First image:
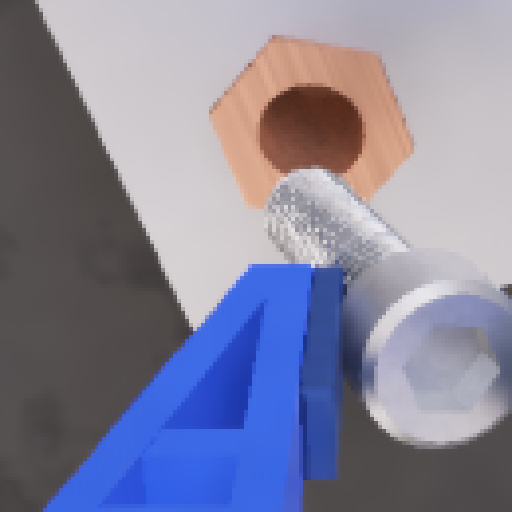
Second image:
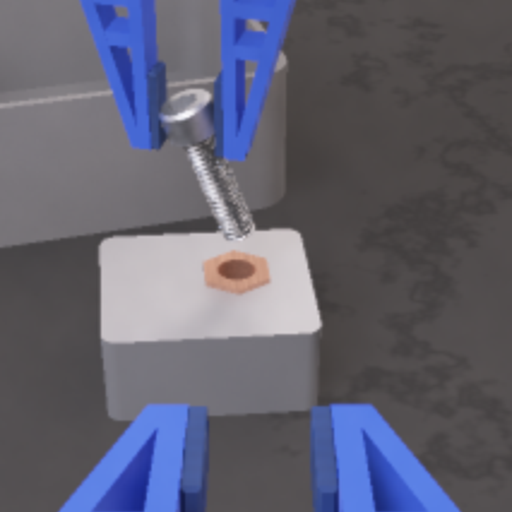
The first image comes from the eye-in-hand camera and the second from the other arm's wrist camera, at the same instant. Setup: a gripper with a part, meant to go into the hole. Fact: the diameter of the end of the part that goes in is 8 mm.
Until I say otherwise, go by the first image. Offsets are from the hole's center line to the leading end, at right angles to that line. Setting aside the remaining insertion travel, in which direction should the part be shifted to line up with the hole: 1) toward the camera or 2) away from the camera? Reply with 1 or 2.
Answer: 1

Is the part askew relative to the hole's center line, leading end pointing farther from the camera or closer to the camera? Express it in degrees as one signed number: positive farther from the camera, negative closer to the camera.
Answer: 10

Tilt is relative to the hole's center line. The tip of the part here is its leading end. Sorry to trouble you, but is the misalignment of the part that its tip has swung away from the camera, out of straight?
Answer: Yes

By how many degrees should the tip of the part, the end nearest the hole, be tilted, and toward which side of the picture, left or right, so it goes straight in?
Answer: 18° to the right

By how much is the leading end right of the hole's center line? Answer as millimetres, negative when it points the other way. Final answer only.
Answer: 0.6

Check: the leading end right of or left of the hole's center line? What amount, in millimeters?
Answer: right, 0.6 mm
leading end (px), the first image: [308, 211]
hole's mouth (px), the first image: [311, 134]
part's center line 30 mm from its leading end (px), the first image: [425, 339]
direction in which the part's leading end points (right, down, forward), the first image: [-0.33, -0.36, 0.87]
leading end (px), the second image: [239, 232]
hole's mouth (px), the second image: [236, 269]
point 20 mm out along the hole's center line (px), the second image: [235, 195]
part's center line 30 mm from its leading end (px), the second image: [192, 124]
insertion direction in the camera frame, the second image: [0.00, 0.76, 0.65]
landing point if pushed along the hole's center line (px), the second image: [239, 262]
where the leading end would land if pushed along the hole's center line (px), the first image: [313, 170]
